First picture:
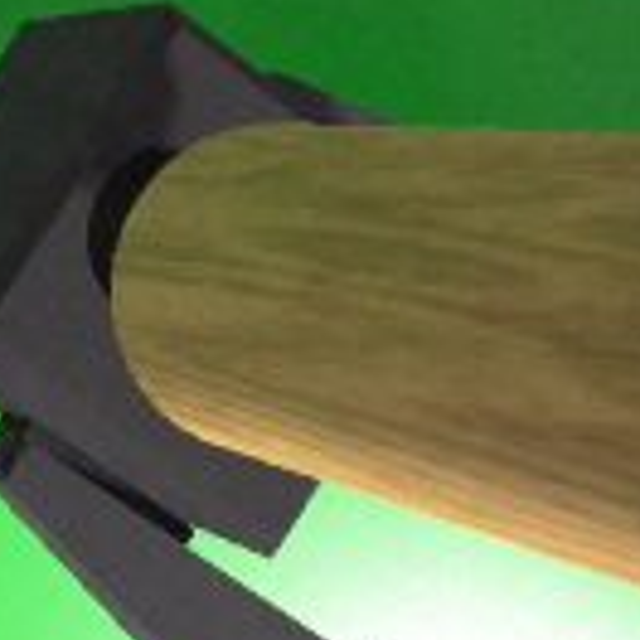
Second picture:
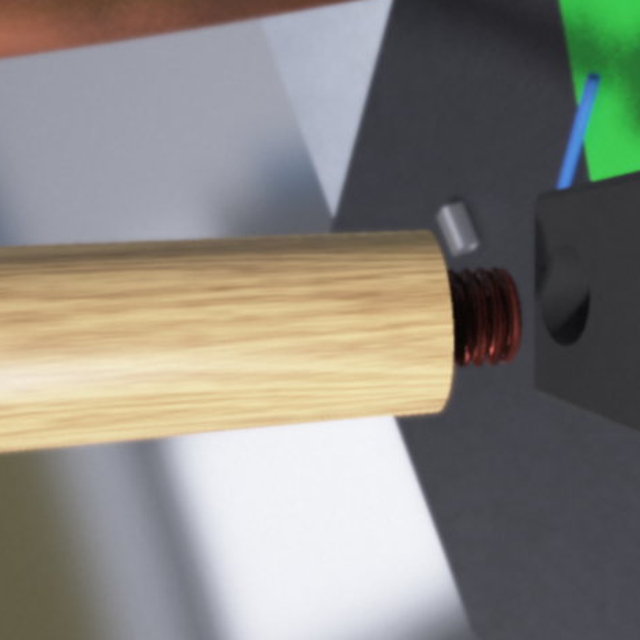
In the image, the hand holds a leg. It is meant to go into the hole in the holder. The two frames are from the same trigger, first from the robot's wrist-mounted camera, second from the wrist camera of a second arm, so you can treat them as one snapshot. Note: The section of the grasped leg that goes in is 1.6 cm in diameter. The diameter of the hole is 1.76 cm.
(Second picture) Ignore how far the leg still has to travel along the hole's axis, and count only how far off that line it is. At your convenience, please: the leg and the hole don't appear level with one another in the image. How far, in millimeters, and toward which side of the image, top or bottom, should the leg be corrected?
Toward the top, 3 mm

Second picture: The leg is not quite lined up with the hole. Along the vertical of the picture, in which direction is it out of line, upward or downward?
Downward

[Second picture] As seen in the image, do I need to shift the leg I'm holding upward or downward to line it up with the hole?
upward

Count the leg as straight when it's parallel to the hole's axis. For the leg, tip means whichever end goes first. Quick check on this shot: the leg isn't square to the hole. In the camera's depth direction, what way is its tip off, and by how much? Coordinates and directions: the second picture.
Toward the camera, 3.3°

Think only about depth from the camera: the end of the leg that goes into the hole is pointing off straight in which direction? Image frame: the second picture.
Toward the camera

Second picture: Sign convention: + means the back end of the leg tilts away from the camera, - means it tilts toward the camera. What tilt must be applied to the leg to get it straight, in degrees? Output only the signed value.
-3.3

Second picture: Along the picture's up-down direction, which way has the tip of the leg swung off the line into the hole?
Upward

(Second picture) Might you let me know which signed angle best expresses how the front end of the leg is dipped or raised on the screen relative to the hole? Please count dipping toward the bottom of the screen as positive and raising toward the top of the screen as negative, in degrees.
-1.6°

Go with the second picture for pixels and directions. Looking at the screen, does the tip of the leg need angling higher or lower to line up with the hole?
Lower

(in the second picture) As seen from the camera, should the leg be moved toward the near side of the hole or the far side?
far

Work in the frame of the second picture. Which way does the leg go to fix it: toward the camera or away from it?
Away from the camera, 1 mm.

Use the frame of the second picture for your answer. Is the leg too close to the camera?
Yes.
